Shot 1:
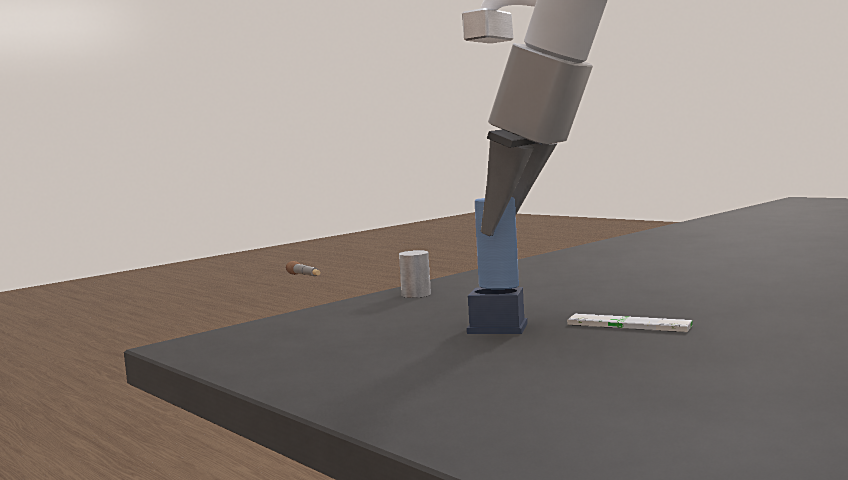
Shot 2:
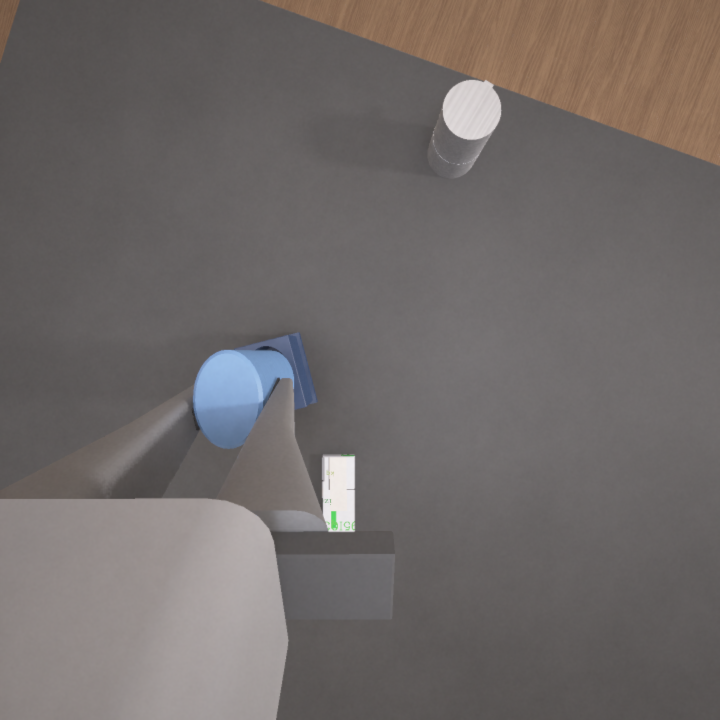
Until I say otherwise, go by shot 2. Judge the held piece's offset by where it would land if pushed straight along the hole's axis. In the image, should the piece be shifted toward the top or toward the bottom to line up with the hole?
Toward the top

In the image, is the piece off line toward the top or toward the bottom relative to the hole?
Toward the bottom

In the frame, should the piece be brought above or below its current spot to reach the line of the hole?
Above

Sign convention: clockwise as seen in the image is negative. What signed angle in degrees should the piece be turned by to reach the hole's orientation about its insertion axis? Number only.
14

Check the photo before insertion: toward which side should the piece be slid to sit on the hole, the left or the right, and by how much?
The left, 1.7 mm

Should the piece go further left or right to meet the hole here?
left

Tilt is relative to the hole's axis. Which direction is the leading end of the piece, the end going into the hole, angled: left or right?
left
